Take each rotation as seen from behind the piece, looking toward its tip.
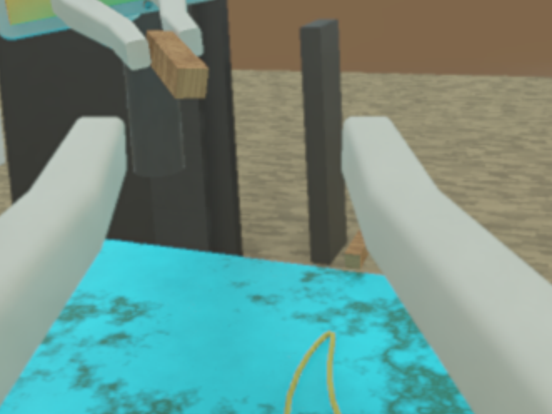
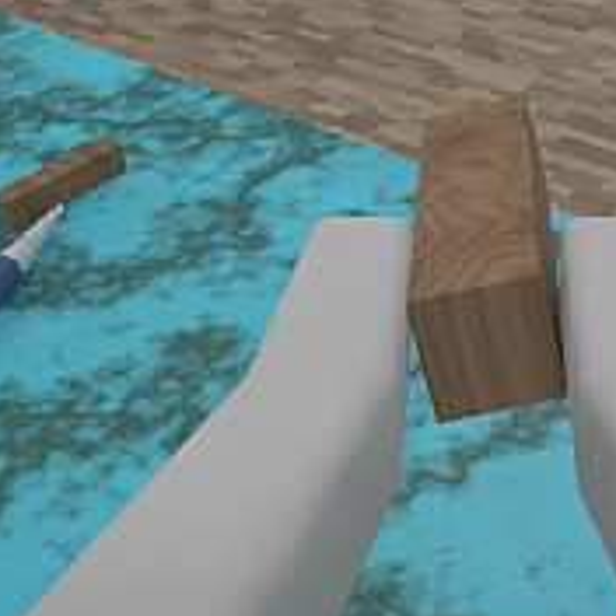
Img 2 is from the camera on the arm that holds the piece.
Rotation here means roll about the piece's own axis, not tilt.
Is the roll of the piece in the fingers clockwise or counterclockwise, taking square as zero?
Counterclockwise
